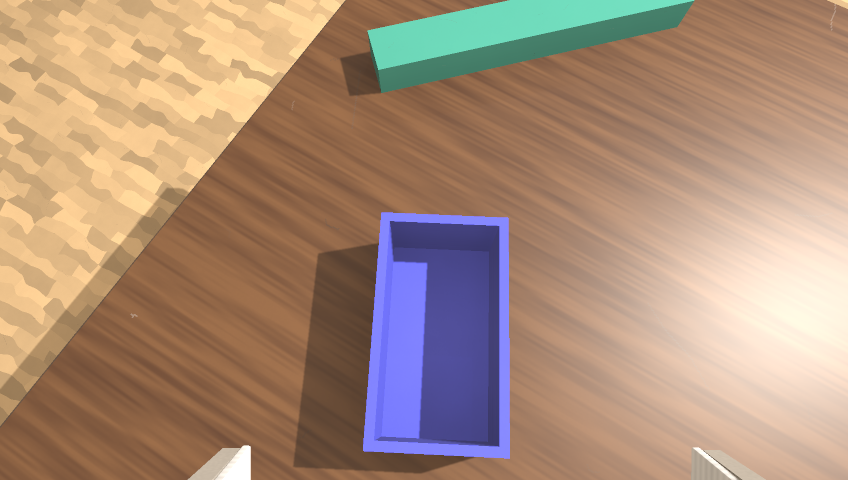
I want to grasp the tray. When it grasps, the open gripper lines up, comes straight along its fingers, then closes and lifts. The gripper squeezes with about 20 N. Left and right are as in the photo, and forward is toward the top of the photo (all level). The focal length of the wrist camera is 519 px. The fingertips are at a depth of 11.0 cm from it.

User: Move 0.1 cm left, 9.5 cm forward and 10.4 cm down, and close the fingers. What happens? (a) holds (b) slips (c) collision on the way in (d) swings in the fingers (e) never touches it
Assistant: a

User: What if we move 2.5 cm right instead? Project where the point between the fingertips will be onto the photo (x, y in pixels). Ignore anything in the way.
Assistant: (588, 476)

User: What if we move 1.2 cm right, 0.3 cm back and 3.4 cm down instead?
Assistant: (504, 473)

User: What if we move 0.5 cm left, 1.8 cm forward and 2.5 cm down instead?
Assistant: (441, 392)
